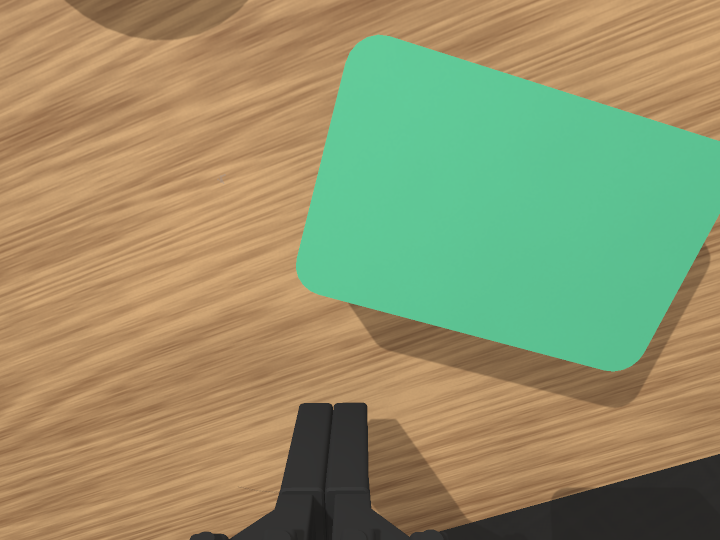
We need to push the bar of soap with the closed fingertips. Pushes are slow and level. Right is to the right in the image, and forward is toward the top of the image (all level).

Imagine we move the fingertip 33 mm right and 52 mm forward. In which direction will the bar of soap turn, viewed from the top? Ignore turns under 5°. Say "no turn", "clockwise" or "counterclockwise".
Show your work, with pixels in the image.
The push goes from [334, 428] to [451, 267].
In the image, it goes mostly up.
The center of mass is at [493, 212].
The push's line passes through the center of mass.
Pushing up, through the center of mass, slides it with almost no turn.
Answer: no turn

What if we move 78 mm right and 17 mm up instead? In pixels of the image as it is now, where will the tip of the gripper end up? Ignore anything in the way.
[617, 471]

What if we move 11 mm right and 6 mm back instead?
[370, 443]
